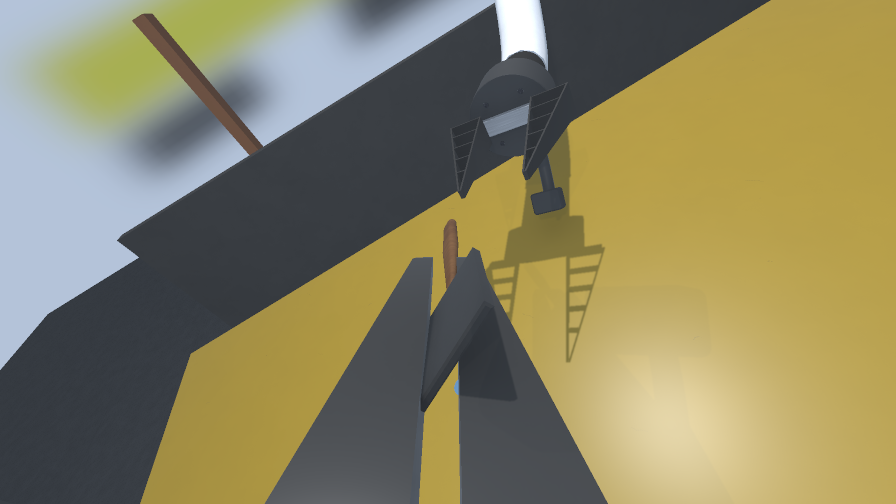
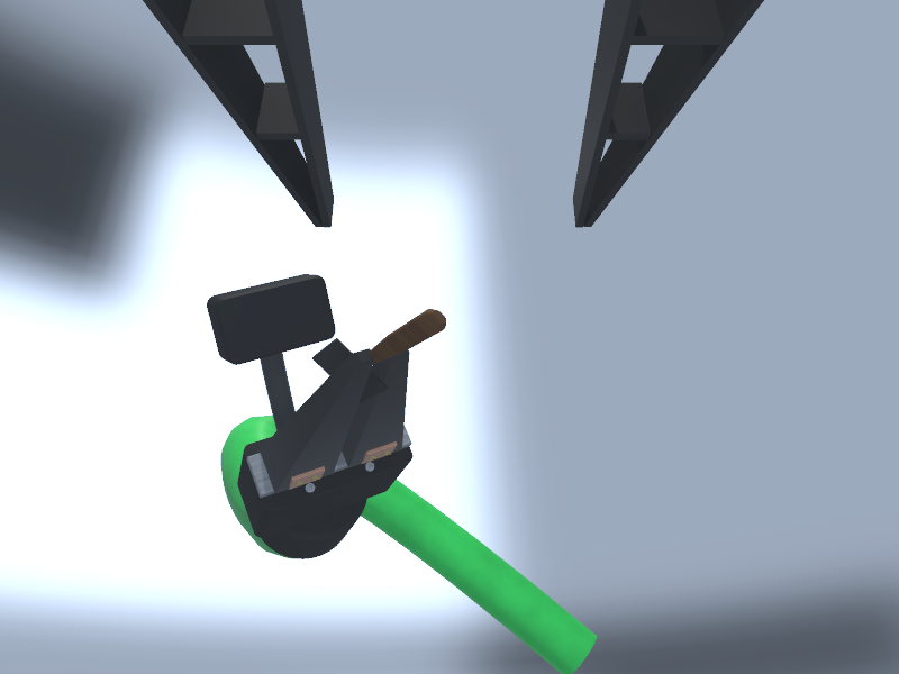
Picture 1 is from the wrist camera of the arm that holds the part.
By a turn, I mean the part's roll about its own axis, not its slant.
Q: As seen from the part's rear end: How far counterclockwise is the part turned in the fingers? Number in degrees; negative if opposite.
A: -30
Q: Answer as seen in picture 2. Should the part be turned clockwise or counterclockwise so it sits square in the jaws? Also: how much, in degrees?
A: 30 degrees clockwise
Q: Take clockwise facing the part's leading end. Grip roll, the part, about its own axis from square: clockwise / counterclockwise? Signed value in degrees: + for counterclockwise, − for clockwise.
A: 30
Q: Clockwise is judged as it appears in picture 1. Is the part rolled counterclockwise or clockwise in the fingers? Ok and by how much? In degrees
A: 30 degrees clockwise
